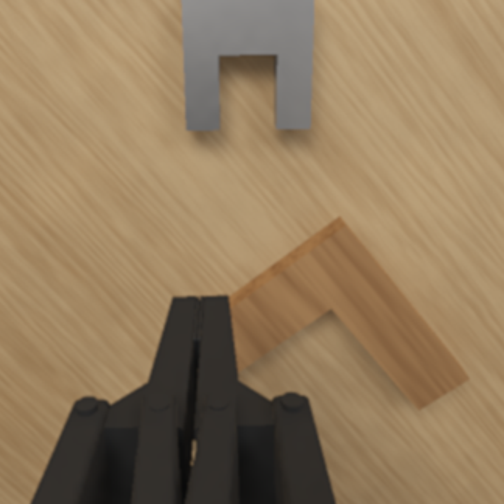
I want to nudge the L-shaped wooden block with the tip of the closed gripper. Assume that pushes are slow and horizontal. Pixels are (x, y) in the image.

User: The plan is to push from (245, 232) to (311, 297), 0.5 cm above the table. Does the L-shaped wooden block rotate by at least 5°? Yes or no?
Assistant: No
